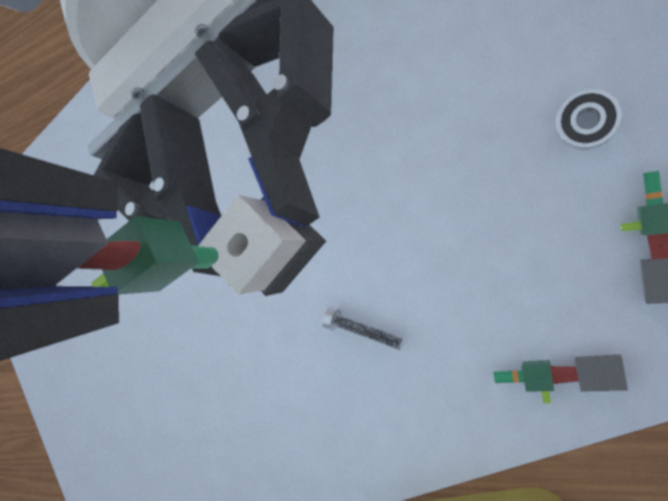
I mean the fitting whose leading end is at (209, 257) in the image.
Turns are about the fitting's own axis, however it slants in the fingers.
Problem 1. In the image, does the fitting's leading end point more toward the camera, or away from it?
away

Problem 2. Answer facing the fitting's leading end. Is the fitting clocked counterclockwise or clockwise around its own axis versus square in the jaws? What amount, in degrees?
31° clockwise

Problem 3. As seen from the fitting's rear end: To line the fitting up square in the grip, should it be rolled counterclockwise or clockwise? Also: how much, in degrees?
31° clockwise
